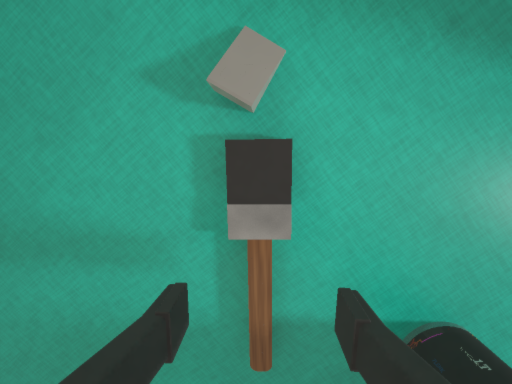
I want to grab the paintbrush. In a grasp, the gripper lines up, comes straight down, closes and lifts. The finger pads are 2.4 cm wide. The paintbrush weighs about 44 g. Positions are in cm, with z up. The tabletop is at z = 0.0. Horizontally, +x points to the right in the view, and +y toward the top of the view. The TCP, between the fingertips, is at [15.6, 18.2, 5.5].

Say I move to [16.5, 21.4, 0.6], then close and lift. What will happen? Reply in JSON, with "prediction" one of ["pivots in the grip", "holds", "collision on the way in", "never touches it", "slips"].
{"prediction": "holds"}
